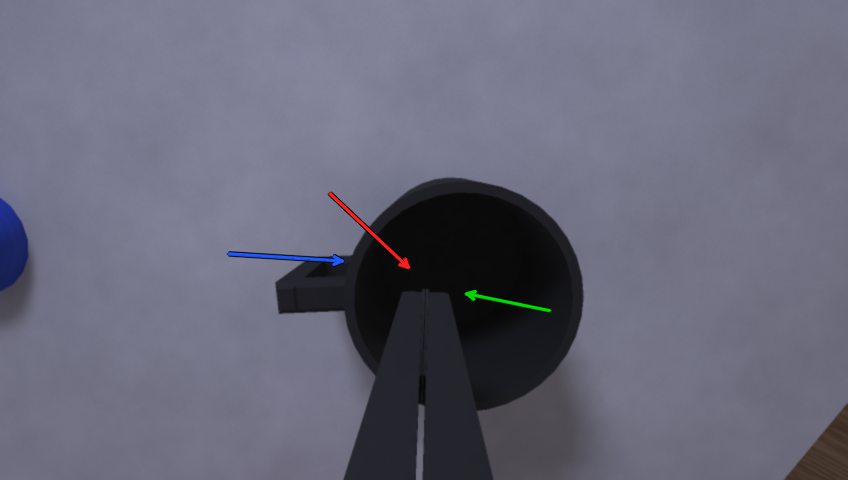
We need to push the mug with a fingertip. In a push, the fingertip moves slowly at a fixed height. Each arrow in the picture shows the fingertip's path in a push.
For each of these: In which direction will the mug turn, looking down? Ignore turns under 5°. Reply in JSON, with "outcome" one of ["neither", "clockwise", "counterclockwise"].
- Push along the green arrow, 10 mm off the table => {"outcome": "clockwise"}
